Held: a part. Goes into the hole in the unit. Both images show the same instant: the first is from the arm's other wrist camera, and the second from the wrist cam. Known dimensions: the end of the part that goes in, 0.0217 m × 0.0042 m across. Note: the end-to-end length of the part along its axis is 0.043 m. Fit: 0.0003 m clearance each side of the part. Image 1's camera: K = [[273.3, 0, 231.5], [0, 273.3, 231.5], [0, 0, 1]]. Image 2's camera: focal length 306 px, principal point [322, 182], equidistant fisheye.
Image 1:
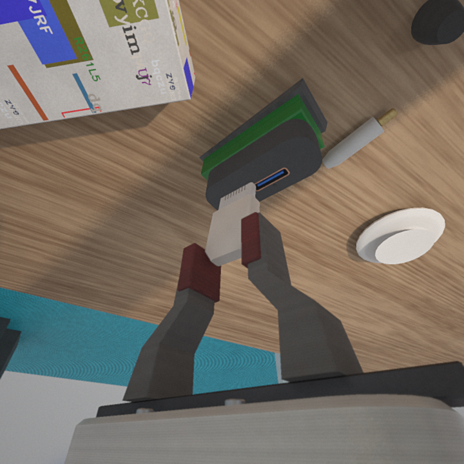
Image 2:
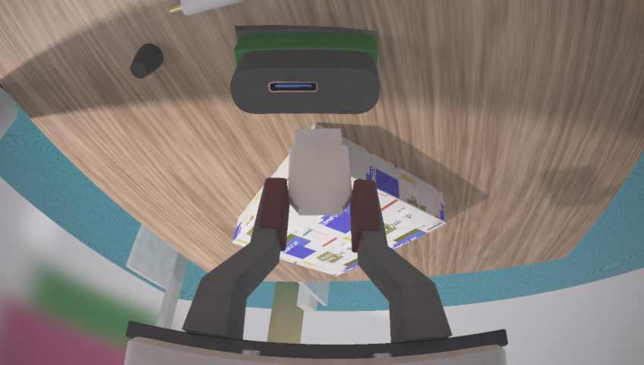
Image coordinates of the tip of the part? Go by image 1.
[237, 192]
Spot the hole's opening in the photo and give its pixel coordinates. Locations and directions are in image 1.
[270, 179]
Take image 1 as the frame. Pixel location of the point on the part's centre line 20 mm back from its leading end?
[234, 219]
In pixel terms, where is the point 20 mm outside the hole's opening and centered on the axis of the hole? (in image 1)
[271, 204]
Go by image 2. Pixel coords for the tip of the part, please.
[317, 131]
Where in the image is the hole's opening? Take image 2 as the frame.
[293, 86]
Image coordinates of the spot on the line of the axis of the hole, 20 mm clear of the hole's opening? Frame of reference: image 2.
[290, 113]
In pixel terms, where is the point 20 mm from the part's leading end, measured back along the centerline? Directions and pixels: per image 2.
[319, 165]
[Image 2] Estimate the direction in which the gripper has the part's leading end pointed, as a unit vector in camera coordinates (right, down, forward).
[-0.03, -0.83, 0.56]
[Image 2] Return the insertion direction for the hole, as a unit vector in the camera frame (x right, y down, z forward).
[-0.01, -0.80, 0.60]
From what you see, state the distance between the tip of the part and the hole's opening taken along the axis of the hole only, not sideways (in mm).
16.1
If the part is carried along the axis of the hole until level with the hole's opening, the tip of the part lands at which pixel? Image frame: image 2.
[318, 109]
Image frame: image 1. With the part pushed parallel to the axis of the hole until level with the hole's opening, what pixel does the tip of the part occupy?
[238, 173]
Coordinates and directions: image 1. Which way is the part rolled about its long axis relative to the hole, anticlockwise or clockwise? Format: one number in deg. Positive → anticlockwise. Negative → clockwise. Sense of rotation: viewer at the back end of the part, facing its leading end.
0
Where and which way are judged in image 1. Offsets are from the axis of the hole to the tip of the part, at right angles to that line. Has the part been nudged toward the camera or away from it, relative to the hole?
Toward it
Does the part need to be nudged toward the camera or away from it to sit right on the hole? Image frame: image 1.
Away from it
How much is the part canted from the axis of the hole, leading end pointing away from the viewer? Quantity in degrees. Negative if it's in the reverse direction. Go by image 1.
+1
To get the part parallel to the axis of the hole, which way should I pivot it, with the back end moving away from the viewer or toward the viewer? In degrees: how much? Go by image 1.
1° away
